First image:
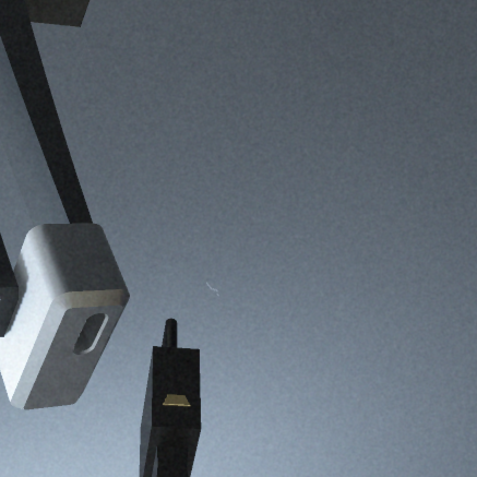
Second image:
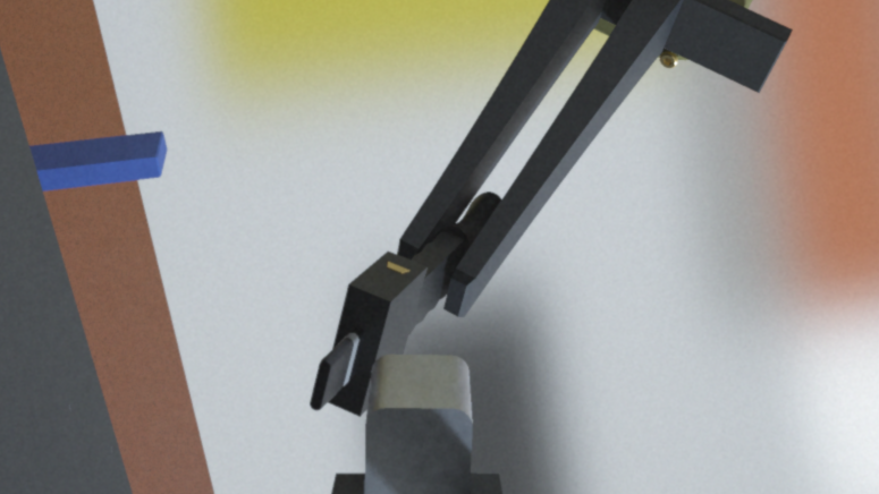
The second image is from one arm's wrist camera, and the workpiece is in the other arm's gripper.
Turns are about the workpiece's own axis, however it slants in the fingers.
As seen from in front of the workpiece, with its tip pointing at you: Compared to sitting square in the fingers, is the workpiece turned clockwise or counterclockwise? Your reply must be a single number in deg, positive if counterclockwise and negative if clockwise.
6.1

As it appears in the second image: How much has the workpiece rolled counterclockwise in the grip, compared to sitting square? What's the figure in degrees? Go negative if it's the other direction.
6.1

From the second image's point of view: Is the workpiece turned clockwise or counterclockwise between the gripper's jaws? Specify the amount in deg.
counterclockwise, 6.1°

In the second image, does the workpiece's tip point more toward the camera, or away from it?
toward

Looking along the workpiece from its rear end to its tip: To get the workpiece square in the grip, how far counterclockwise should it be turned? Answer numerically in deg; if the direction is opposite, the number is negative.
6.1
